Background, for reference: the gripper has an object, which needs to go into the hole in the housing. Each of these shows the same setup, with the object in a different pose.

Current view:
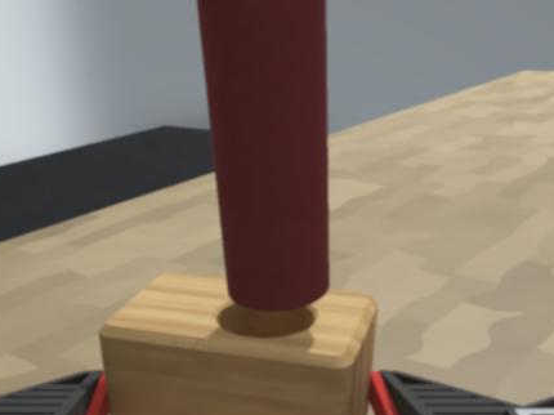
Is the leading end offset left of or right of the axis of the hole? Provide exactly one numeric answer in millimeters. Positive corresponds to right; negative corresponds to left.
2.1

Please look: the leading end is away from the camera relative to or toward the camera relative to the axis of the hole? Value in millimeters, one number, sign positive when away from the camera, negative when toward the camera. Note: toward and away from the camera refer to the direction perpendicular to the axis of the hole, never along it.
-3.2
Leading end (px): (278, 286)
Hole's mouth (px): (265, 314)
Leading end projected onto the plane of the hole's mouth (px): (277, 322)
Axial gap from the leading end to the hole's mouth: 6.6 mm

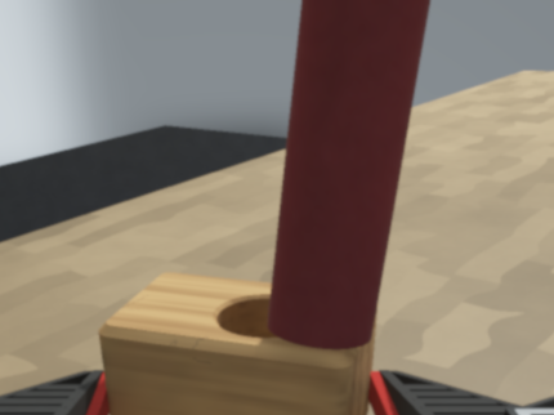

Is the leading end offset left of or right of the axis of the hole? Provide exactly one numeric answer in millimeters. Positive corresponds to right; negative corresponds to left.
9.0

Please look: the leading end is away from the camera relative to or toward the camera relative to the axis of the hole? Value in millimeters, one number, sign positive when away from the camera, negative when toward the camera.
-8.9
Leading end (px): (319, 330)
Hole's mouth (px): (265, 314)
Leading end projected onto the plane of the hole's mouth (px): (318, 337)
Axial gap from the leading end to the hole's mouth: 1.4 mm

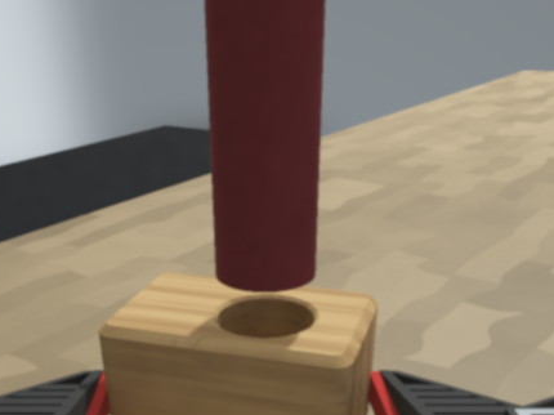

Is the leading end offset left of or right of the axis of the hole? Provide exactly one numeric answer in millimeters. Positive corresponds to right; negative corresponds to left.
0.0

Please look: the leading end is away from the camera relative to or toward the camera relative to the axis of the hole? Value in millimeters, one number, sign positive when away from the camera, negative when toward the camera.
0.0
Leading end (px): (265, 273)
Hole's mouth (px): (265, 314)
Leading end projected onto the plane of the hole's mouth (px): (265, 314)
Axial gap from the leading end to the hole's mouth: 7.6 mm

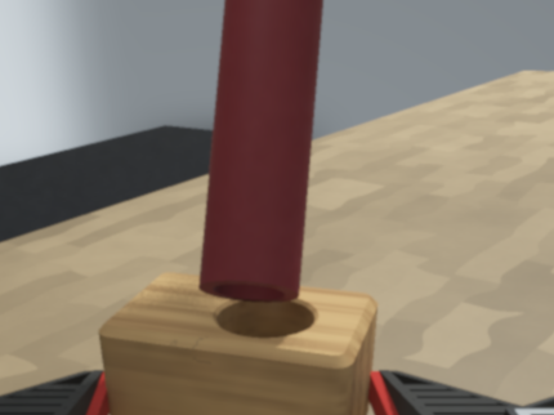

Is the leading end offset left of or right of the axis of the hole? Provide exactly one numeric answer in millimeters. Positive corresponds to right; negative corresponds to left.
-2.8

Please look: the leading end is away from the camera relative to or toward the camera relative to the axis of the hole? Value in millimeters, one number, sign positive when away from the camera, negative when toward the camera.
-2.5
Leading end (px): (248, 292)
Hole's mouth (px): (265, 314)
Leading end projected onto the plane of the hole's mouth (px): (249, 320)
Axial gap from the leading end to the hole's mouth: 5.3 mm

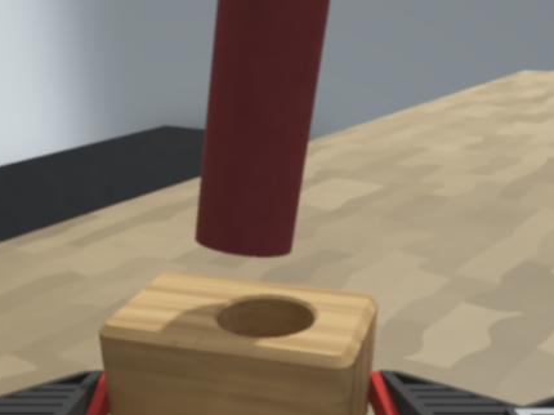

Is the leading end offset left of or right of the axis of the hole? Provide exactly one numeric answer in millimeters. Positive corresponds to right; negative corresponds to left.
-3.7

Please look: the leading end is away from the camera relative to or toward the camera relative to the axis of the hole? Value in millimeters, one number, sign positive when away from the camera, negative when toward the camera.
5.6
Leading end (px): (243, 244)
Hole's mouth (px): (265, 314)
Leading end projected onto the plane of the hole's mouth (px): (244, 302)
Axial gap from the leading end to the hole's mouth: 10.9 mm

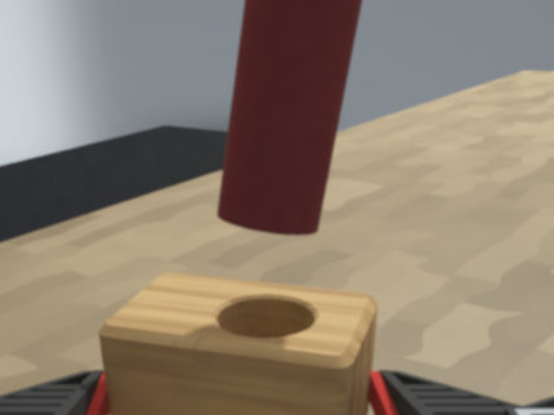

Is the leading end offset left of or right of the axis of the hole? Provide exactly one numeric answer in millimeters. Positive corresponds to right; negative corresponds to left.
0.4

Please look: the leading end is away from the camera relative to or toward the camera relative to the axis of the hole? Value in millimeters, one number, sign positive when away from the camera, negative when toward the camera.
2.1
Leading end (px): (267, 221)
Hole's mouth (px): (265, 314)
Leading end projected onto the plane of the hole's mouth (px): (267, 309)
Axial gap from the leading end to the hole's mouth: 15.8 mm

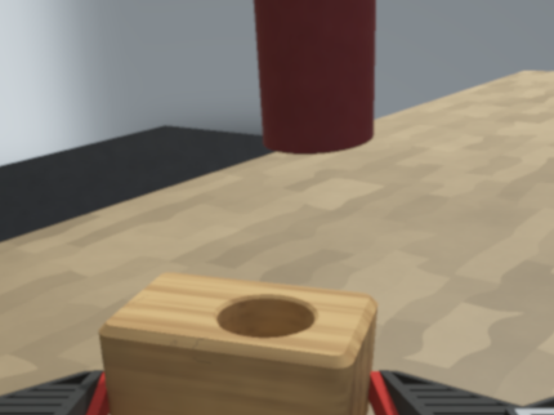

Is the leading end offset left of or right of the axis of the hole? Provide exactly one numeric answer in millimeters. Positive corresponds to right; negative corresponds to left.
8.1

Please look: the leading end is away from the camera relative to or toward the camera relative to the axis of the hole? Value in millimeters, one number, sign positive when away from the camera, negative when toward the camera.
1.4
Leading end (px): (317, 138)
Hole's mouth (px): (265, 314)
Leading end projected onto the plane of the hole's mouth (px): (311, 311)
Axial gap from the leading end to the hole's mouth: 29.2 mm
